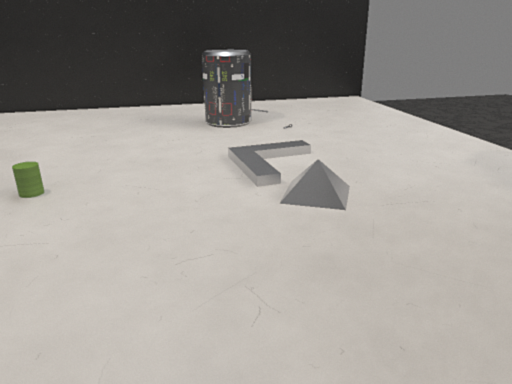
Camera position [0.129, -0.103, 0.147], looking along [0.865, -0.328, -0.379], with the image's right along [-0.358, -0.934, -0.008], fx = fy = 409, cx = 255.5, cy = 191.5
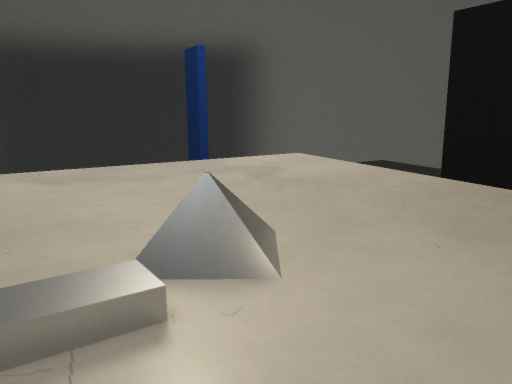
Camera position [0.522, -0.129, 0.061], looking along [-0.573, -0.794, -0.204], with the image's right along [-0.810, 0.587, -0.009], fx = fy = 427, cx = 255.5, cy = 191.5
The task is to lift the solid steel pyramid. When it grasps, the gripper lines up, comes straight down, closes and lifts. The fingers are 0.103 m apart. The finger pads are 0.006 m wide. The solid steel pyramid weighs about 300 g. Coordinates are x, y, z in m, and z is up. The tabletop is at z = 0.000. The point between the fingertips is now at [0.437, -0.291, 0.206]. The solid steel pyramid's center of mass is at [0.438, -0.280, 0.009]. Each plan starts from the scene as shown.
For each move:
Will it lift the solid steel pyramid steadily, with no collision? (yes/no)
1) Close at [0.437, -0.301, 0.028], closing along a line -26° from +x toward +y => no
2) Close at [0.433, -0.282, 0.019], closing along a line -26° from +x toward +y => no
